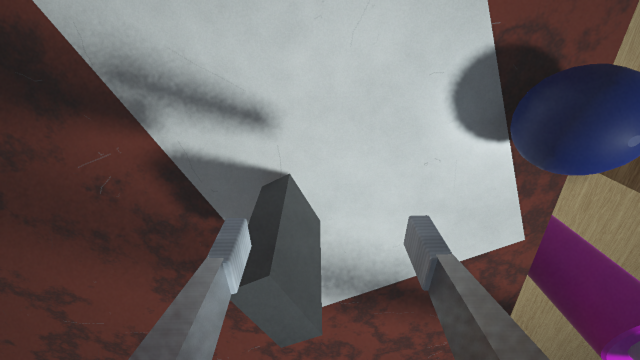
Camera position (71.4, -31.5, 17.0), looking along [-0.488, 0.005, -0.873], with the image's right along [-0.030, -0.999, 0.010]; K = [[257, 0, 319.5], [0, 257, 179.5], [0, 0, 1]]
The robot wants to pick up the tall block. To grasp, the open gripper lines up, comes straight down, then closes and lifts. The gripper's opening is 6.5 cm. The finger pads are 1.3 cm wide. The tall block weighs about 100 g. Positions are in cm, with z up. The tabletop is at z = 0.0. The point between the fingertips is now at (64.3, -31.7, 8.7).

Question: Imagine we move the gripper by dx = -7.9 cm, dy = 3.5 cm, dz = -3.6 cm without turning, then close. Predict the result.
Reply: It slips out as the fingers close.

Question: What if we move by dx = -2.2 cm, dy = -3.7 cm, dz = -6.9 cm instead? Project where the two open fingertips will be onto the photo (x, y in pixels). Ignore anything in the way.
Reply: (331, 188) and (425, 187)

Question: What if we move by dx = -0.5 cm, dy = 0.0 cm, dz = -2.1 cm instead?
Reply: (260, 212) and (391, 210)

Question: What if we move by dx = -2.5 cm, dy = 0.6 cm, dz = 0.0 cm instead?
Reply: (244, 274) and (384, 272)
